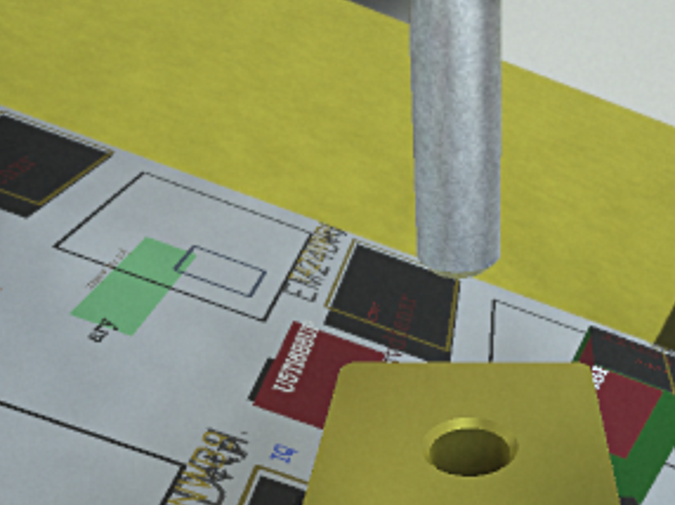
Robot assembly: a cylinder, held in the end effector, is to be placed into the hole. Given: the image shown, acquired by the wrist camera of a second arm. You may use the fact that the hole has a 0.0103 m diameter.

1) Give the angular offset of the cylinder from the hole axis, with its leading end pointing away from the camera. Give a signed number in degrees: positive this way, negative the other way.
0
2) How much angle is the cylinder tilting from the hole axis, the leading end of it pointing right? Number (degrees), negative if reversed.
0
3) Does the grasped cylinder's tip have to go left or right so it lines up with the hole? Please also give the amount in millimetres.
right, 0.9 mm
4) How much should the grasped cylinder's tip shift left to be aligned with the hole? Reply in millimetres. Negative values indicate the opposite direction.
-0.9
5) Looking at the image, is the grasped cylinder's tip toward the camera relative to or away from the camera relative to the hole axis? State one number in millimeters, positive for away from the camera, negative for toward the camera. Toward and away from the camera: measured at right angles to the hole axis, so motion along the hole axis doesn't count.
2.3
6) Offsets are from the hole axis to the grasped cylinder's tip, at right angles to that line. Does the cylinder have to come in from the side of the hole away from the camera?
Yes
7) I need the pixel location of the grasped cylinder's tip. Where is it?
[458, 266]
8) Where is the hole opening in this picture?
[469, 445]
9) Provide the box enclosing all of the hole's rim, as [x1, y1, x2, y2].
[429, 422, 509, 471]
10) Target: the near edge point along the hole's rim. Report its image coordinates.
[470, 471]
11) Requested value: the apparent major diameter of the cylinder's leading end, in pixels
57 px
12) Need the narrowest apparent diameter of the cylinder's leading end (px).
24 px
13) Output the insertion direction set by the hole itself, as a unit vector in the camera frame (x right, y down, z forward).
[0.02, 0.92, 0.38]
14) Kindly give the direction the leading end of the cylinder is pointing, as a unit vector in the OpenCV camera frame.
[0.02, 0.92, 0.39]
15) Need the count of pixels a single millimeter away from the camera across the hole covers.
4.8
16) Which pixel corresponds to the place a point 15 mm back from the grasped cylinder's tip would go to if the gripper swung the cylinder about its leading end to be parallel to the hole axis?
[456, 144]
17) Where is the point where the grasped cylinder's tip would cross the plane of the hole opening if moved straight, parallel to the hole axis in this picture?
[462, 434]
